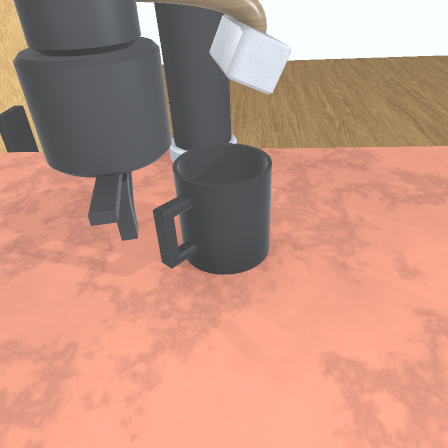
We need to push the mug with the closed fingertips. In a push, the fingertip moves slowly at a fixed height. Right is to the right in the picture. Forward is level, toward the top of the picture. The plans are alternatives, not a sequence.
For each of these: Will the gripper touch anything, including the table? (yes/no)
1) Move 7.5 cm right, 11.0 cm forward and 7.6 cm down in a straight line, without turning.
yes
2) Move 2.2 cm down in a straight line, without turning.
no
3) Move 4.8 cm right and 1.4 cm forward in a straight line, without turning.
no
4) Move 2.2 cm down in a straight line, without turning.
no
